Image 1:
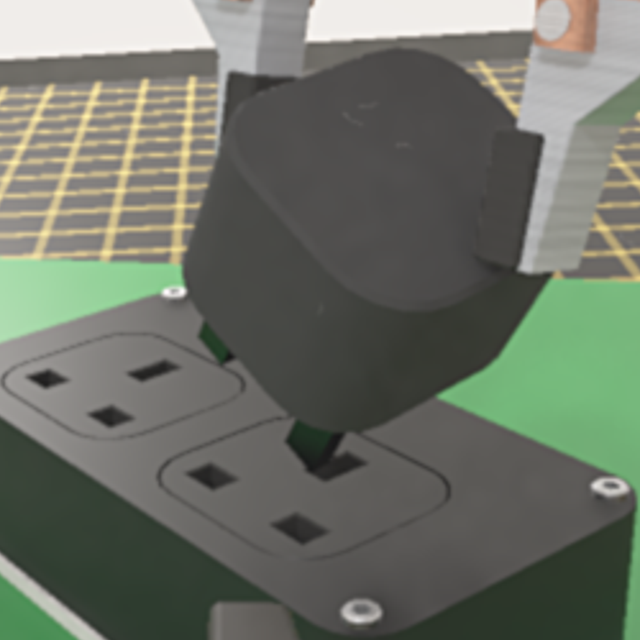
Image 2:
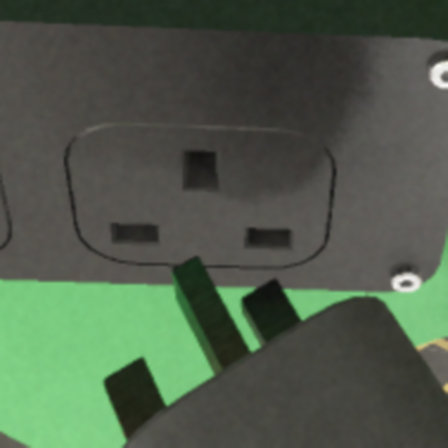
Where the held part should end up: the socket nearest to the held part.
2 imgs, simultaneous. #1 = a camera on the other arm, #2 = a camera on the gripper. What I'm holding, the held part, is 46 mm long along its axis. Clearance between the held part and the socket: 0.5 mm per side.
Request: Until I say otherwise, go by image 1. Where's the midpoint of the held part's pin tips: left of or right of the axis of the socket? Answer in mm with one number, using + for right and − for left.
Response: +1.5
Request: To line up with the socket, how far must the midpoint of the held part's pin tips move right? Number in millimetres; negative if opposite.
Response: -1.5
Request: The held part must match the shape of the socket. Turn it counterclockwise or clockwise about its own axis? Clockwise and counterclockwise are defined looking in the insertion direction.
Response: Clockwise
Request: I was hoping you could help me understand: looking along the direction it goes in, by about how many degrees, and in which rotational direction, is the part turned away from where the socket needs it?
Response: 3° counterclockwise
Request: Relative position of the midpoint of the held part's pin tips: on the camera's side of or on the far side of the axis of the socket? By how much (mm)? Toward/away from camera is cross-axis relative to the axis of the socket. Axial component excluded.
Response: 1.3 mm to the far side
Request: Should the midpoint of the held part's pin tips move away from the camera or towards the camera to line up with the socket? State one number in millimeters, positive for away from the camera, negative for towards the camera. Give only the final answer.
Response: -1.3
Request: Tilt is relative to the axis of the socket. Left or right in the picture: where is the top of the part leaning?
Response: Right
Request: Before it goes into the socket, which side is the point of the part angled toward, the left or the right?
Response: It's angled toward the left.
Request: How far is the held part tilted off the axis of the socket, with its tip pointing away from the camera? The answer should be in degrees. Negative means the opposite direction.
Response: +28
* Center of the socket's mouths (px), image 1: (300, 481)
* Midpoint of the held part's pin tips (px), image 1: (308, 376)
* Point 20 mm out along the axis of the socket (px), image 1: (297, 366)
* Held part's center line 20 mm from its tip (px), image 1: (348, 294)
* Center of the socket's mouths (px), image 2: (201, 201)
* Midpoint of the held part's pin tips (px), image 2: (188, 300)
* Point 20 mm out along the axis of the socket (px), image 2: (187, 324)
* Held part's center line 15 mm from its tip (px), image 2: (239, 398)
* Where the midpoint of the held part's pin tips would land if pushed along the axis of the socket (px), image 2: (201, 193)
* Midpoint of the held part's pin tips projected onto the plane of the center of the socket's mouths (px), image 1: (310, 477)
